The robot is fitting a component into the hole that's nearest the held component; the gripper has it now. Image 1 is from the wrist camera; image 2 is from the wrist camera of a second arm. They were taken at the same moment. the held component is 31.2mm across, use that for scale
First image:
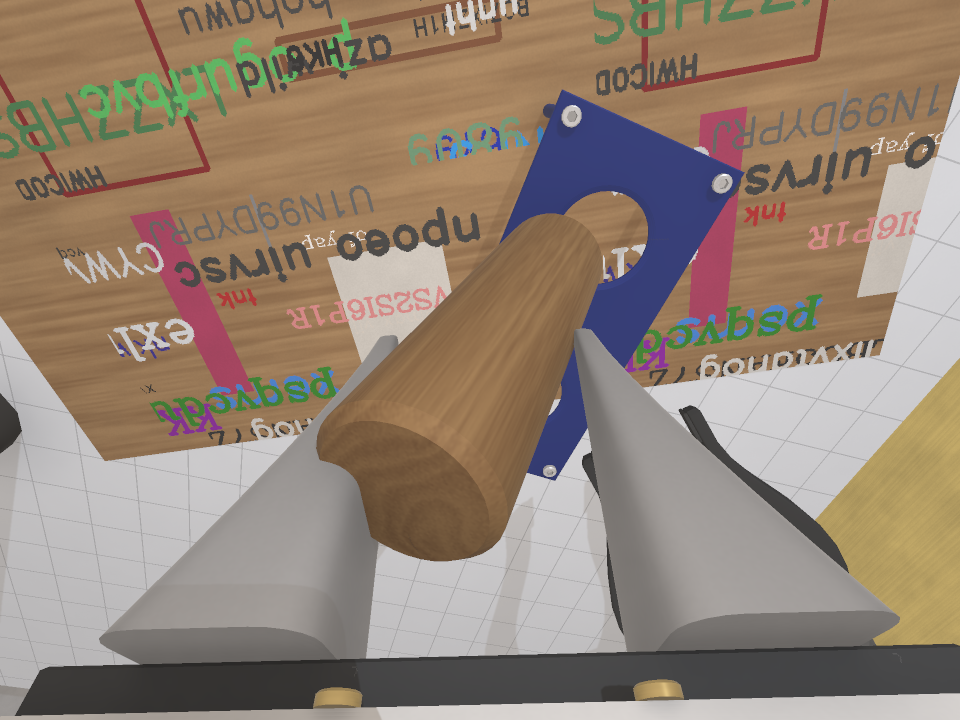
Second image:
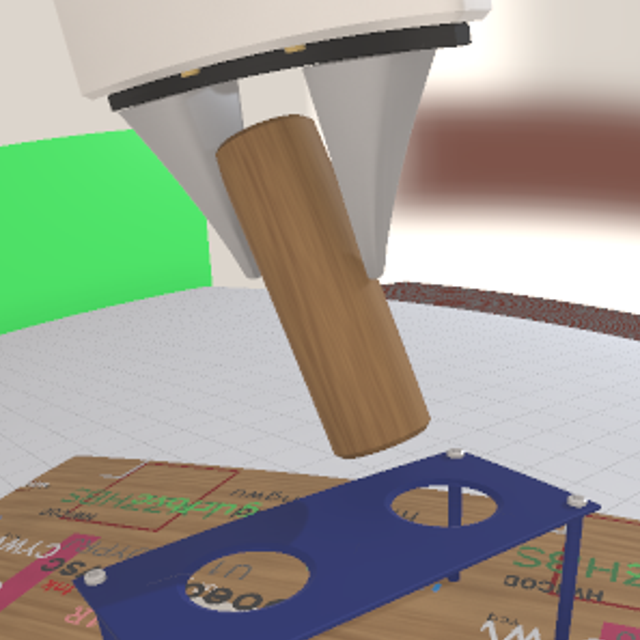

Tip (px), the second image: (384, 441)
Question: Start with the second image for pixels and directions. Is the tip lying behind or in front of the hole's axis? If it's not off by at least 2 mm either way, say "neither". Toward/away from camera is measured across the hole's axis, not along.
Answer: Behind
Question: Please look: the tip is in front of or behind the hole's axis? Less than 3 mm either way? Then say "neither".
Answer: Behind
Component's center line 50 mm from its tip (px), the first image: (505, 334)
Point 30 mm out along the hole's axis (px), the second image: (444, 406)
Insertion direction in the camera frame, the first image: [-0.01, -0.49, 0.87]
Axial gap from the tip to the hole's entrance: 16.9 mm
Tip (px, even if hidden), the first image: (552, 262)
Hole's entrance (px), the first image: (602, 240)
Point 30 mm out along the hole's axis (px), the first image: (625, 268)
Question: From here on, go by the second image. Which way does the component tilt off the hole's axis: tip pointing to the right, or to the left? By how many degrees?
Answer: Right, 19°
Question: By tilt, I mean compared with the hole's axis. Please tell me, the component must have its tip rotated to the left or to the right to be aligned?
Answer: To the left.
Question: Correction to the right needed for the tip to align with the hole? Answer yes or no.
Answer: Yes
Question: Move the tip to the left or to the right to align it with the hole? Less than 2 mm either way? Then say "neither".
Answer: Right
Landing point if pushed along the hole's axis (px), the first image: (545, 247)
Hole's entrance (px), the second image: (444, 500)
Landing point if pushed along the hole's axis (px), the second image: (386, 492)
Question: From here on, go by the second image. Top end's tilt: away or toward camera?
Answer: away
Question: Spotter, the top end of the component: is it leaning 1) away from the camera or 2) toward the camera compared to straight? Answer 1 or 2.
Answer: 1
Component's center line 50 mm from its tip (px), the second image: (324, 287)
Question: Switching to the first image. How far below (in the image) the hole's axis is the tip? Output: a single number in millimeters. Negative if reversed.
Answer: +2.2
